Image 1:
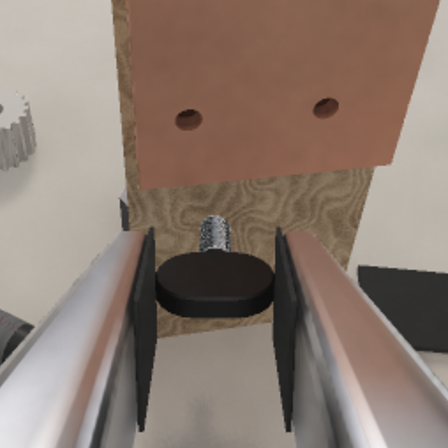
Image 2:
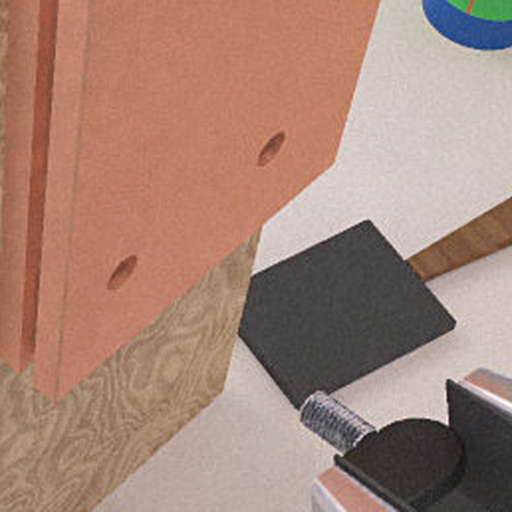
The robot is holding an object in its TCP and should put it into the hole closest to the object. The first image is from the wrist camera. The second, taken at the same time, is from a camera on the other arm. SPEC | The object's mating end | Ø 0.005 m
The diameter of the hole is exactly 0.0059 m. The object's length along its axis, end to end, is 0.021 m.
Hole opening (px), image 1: [188, 120]
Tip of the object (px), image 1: [215, 228]
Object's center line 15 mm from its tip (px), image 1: [215, 280]
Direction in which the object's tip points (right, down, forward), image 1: [0.01, -0.25, 0.97]
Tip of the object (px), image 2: [313, 408]
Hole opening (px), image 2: [122, 273]
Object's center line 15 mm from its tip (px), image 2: [395, 467]
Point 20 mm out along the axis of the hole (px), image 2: [236, 364]
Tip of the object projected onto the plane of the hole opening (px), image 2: [124, 257]
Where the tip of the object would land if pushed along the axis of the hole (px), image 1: [188, 107]
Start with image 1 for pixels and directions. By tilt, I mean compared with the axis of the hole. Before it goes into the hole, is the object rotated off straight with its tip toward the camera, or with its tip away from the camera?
It's rotated with its tip away from the camera.
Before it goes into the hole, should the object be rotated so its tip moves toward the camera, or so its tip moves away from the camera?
It should be rotated so its tip moves toward the camera.
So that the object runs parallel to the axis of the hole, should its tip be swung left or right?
Left
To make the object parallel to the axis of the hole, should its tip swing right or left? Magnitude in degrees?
6 degrees left
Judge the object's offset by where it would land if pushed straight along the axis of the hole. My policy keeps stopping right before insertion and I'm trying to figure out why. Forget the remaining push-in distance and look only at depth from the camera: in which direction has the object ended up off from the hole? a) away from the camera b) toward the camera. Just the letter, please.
b
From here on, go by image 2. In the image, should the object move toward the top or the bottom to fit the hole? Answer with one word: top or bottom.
bottom
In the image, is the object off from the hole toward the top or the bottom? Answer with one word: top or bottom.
top
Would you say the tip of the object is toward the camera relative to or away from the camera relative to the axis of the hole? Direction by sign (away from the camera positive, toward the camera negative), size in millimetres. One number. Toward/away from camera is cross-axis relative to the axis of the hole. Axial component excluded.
-3
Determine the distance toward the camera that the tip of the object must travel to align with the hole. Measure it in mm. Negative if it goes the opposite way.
-3
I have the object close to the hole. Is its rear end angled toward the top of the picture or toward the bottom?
Top
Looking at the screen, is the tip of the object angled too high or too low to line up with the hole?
Too low
